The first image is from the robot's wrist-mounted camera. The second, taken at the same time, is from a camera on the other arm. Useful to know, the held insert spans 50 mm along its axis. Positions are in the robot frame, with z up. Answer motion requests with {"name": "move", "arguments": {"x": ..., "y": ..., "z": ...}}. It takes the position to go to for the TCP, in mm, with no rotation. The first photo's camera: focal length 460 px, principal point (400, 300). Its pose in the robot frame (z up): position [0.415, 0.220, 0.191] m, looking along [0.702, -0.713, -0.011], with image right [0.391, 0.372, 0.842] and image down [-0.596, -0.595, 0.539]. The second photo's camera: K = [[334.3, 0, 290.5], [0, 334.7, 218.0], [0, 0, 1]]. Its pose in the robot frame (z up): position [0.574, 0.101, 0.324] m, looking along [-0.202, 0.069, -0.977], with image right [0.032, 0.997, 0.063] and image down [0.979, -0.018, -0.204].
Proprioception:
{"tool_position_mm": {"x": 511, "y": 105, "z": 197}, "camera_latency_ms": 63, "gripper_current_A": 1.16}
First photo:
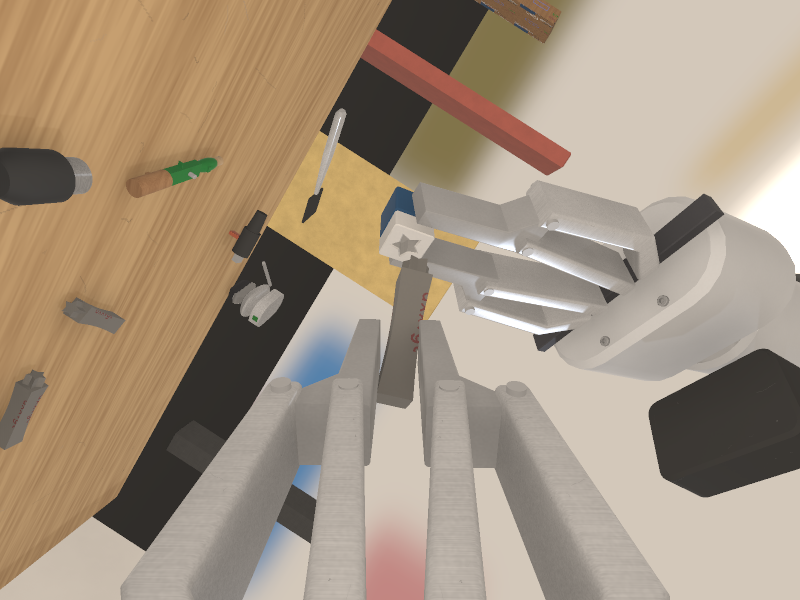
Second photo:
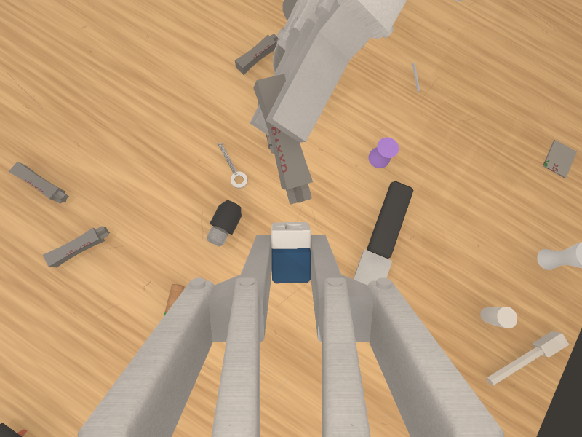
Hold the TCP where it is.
{"name": "move", "arguments": {"x": 511, "y": 105, "z": 197}}
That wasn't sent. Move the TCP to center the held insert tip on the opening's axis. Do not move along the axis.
{"name": "move", "arguments": {"x": 510, "y": 101, "z": 195}}
